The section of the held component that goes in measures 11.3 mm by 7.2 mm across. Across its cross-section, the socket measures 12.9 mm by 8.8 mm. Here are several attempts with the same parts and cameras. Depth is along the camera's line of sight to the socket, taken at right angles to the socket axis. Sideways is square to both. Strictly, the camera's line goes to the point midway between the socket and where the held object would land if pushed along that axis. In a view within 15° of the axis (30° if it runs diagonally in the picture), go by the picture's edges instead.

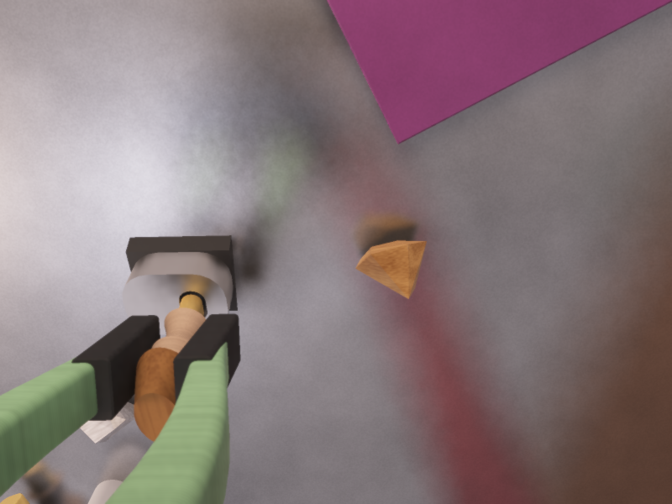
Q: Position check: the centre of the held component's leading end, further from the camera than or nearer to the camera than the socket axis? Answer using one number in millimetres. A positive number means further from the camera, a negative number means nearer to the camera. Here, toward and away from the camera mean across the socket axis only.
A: 0.0

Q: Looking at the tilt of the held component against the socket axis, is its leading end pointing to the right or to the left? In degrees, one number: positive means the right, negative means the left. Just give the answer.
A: 0
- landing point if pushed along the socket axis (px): (193, 306)

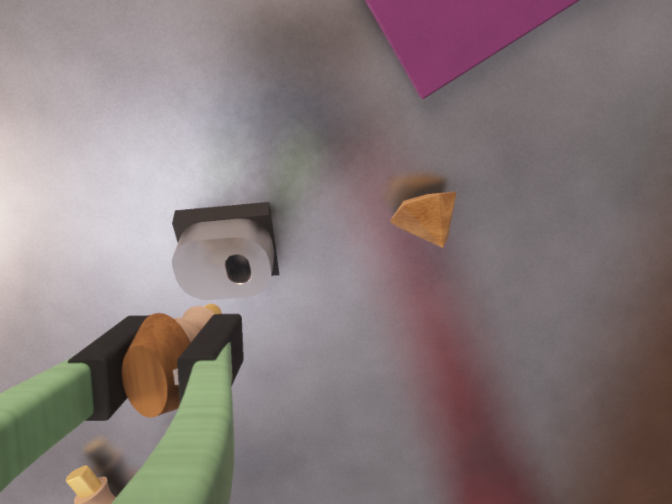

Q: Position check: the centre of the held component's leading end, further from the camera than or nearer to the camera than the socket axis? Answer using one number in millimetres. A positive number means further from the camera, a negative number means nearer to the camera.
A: 10.9

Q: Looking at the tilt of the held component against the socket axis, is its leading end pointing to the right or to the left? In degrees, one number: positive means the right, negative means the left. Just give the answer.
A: 16
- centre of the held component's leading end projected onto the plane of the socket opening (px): (220, 289)

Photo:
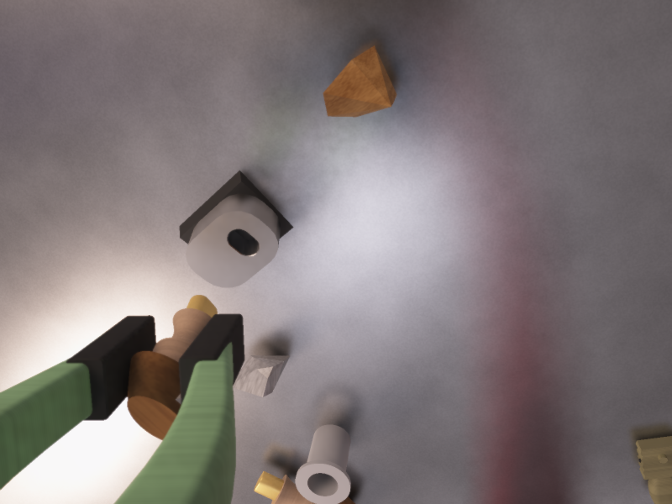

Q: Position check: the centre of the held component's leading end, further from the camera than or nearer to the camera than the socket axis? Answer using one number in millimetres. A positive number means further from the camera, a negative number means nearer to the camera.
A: 12.8

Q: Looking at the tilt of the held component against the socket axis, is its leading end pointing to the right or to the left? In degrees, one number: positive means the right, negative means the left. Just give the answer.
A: 4
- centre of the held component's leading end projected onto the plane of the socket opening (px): (215, 264)

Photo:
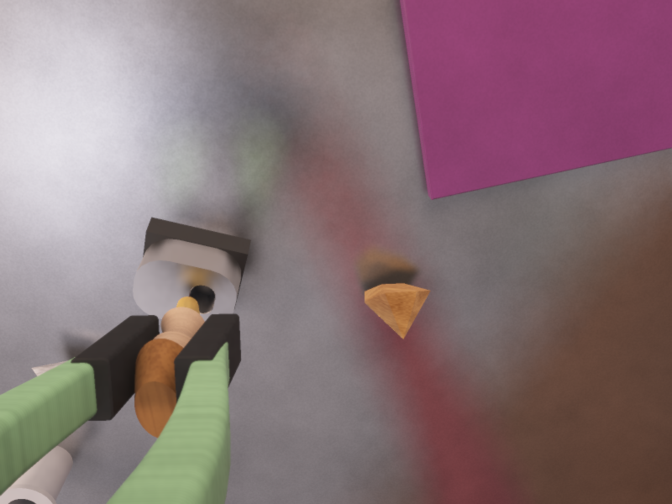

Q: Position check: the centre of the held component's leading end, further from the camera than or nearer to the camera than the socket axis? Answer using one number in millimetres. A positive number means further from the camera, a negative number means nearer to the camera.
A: 1.8

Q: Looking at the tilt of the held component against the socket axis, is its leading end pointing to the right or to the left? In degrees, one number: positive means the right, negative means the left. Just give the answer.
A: -1
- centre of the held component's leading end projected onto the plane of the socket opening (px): (191, 301)

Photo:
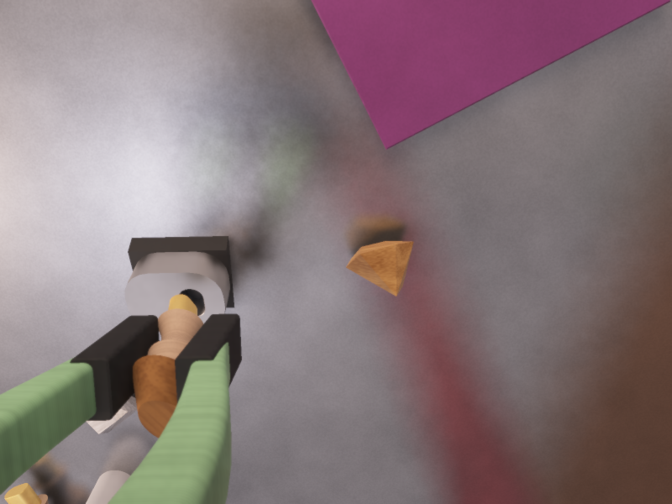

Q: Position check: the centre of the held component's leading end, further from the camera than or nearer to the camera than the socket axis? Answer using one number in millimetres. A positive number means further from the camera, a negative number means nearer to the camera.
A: -6.1

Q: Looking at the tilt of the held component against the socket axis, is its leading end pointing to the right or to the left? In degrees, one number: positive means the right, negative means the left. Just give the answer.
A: -7
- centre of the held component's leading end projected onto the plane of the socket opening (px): (189, 289)
